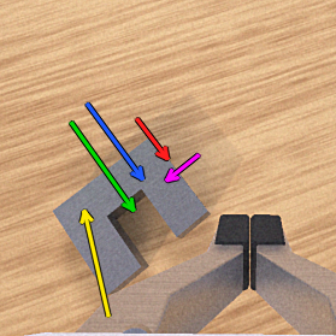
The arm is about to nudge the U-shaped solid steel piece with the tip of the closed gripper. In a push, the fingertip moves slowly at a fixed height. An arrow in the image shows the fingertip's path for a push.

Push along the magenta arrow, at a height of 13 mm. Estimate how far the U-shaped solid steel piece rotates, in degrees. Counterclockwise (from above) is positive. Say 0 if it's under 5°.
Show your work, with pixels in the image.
The push goes from (198, 155) to (167, 180).
In the image, it goes mostly left.
The center of mass is at (131, 208).
The push's line passes through the center of mass.
Pushing left, through the center of mass, slides it with almost no turn.
Answer: 0
